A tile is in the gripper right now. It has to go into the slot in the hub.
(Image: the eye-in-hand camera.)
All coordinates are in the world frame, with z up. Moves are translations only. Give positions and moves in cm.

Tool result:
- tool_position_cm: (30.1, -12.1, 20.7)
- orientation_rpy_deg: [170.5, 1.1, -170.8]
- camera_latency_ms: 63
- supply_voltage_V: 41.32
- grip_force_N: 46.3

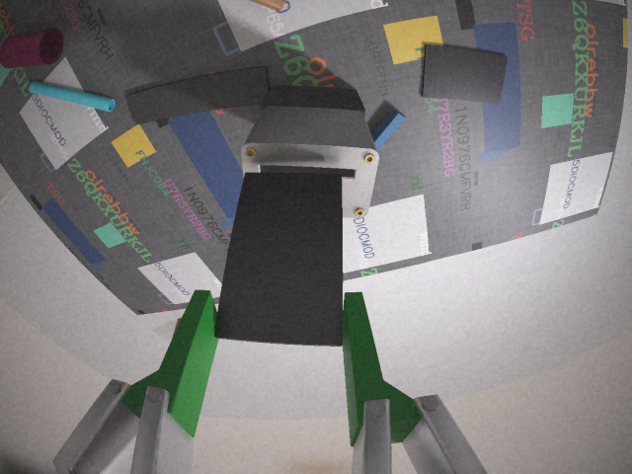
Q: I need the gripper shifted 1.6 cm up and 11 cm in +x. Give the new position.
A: (41.1, -12.1, 22.3)
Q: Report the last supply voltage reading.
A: 41.32 V
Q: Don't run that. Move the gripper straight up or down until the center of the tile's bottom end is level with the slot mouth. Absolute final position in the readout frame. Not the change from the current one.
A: (30.1, -12.1, 19.9)
